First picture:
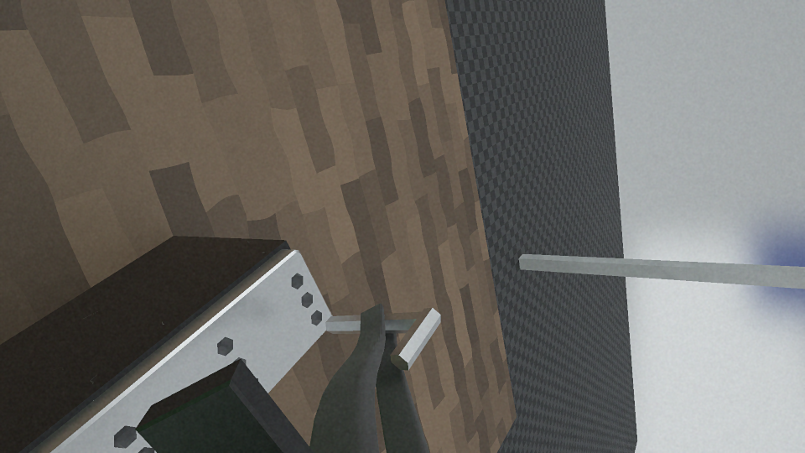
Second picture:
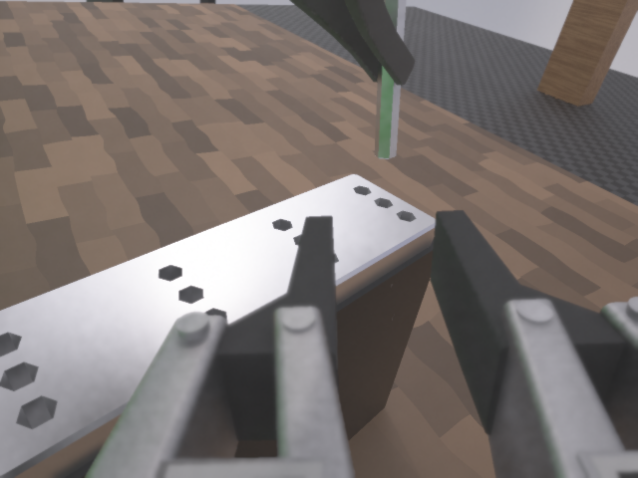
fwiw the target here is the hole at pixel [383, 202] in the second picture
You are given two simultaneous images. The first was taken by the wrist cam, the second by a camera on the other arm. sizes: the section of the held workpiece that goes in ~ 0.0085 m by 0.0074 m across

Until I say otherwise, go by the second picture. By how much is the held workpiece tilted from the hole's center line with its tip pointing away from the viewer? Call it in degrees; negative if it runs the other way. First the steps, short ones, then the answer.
If it were straight, the held workpiece would be seen about 65° from end-on
It's seen about 73° from end-on
Its rear end leans 73 - 65 = 8° away from the viewer, so its tip points toward the viewer
=> -8
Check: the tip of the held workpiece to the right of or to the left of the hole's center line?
Left
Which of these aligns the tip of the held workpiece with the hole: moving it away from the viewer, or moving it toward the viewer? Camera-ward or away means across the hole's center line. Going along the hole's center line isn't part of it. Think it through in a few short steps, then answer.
The second picture: tip at (385, 156), hole at (383, 202)
The first picture: tip at (331, 325), hole at (307, 300)
Let g be the gap along the axis, d the offset away from the second picture's camera, and s the offset to the right in the second picture
s ≈ -3.6 mm
In the second picture it looks 17.8 mm out along the axis: 0.86 g + 0.5 d + 0.01 s = 17.8
In the first picture it looks 10.0 mm across the axis (down is positive): -0.98 d + 0.18 s = 10.0
Solving: g = 27.1 mm, d = -10.9 mm
=> Away
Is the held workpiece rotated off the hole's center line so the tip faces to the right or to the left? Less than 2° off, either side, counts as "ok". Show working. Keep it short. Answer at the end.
Tip at (385, 156)
50 mm back along its center line: (392, 13)
If it were straight, that would be at (416, 16)
The difference has a component of 24.2 px to the left
At about 3.03 px/mm, that's 24.2 / 3.03 = 8.0 mm
Its rear end leans asin(8.0 / 50) = 9° that way, so its tip points to the right
=> Right
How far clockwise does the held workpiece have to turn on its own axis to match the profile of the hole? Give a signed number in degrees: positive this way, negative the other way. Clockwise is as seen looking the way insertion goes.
0
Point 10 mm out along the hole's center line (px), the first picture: (319, 302)
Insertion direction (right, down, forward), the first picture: [-0.80, -0.01, 0.60]
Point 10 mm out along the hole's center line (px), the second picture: (388, 183)
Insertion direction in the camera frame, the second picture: [-0.11, 0.80, 0.59]
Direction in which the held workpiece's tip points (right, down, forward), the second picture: [0.02, 0.88, 0.47]
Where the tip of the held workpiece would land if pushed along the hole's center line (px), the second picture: (372, 213)
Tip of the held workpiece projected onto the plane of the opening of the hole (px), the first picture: (295, 317)
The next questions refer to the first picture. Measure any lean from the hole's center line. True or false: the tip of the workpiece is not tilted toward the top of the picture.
True
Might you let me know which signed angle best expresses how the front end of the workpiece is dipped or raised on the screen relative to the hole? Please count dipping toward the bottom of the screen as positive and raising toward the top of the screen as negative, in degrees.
+8°
